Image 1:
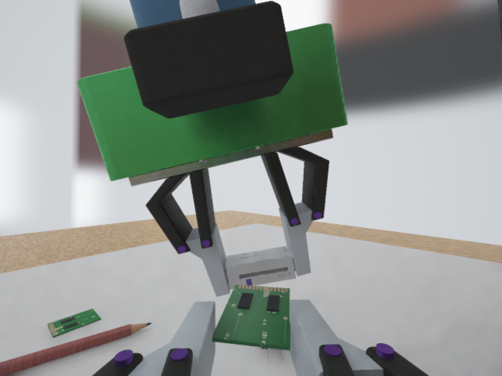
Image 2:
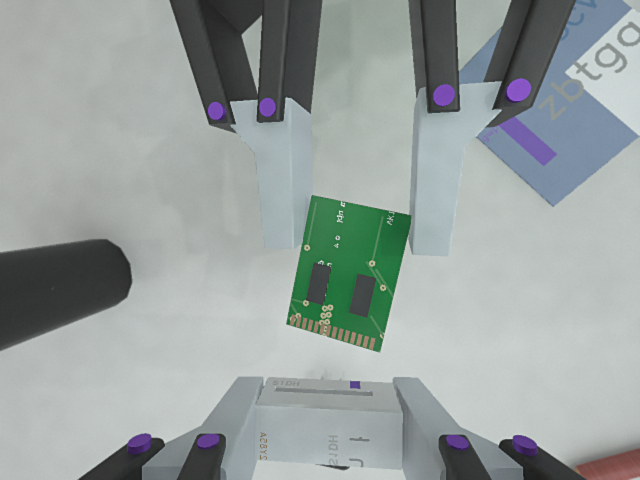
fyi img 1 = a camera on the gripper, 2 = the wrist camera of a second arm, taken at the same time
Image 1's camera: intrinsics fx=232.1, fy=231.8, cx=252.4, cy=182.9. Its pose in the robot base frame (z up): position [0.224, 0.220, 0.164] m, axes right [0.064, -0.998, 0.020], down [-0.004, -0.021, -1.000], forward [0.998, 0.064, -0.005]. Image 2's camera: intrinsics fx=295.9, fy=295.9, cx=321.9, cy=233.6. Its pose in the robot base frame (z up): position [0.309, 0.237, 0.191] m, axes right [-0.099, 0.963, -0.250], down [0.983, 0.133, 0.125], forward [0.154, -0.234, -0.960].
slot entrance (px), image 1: (263, 272)
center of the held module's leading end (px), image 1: (262, 287)
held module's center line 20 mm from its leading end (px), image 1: (257, 308)
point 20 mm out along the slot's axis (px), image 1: (267, 290)
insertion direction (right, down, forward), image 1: [-0.05, -0.10, 0.99]
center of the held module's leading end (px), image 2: (331, 337)
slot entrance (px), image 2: (323, 391)
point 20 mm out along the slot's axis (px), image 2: (323, 330)
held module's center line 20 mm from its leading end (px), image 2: (344, 277)
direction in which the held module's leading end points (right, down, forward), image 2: [-0.20, 0.97, 0.11]
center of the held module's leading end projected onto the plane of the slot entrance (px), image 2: (331, 392)
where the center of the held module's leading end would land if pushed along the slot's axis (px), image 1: (259, 272)

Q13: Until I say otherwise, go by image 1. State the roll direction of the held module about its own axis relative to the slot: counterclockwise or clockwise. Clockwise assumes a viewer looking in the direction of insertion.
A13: clockwise

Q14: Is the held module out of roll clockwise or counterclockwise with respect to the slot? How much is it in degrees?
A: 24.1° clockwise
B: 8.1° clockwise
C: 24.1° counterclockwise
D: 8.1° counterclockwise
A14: B

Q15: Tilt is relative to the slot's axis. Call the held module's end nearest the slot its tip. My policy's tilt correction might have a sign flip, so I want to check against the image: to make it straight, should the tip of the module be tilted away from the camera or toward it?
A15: The tip should be tilted toward the camera.

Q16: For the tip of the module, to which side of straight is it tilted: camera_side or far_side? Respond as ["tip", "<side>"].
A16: ["tip", "far_side"]

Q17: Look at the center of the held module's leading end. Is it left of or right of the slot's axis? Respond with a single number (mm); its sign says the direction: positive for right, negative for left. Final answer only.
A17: -3

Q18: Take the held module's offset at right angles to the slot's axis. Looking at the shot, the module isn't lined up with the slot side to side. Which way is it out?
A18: Left

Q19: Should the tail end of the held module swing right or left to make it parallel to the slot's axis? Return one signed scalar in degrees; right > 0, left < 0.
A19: 11.5

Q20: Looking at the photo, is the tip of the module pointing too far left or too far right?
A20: It's pointing too far right.

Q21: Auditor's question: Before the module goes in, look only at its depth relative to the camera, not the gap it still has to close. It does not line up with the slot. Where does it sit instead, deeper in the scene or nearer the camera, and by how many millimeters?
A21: Nearer the camera, 1 mm

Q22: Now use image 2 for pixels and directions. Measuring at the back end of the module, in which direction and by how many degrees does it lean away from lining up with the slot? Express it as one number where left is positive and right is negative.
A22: -11.4°
